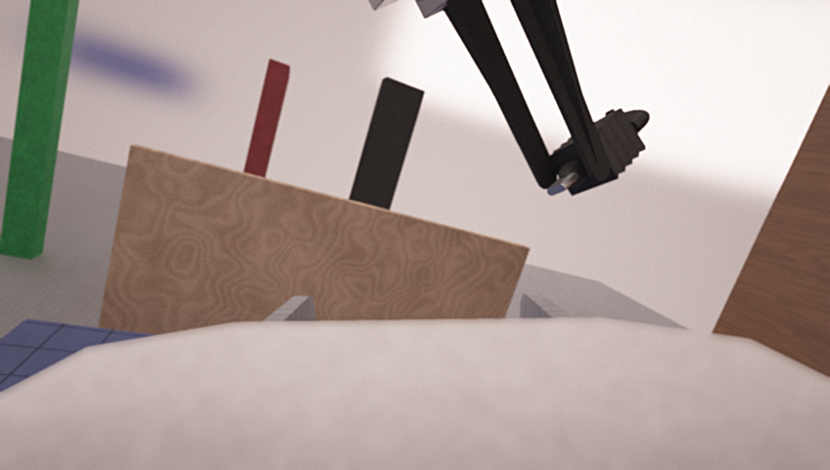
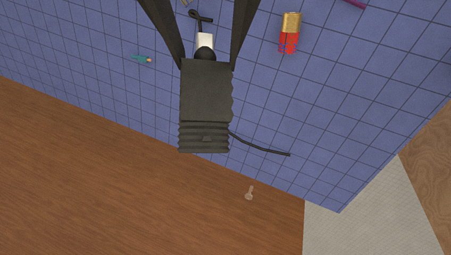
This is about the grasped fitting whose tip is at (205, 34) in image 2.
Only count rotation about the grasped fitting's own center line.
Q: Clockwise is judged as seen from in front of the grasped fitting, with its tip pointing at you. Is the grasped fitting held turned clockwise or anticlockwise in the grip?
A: anticlockwise
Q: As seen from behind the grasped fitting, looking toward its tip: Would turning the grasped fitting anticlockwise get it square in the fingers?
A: yes
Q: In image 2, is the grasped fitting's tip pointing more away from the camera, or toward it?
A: away
